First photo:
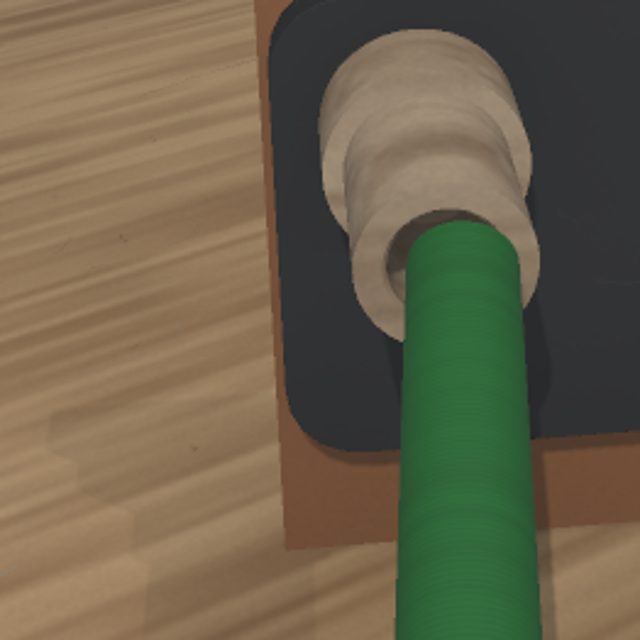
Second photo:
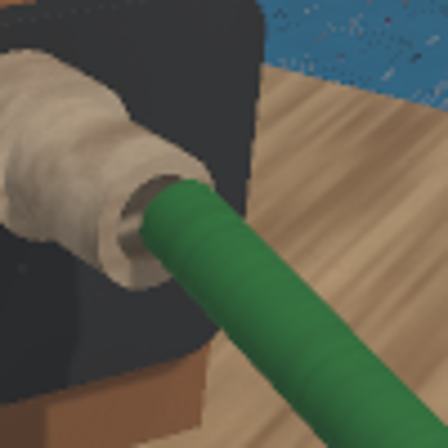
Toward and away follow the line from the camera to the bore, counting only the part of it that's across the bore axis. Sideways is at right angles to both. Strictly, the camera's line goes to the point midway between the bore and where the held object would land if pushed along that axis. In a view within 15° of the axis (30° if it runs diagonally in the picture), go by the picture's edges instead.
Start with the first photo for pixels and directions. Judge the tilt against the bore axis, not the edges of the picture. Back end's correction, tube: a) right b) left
a
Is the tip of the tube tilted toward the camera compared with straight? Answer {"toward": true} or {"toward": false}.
{"toward": true}
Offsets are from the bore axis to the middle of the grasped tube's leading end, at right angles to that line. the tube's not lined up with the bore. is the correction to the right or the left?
to the left
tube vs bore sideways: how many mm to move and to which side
1.4 mm, left
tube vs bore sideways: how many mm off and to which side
1.4 mm, right
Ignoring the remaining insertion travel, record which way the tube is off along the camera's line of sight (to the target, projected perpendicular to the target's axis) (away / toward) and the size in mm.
Toward, 0.9 mm
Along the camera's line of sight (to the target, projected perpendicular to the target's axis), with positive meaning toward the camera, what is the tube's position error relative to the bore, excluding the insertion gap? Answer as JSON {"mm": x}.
{"mm": 0.9}
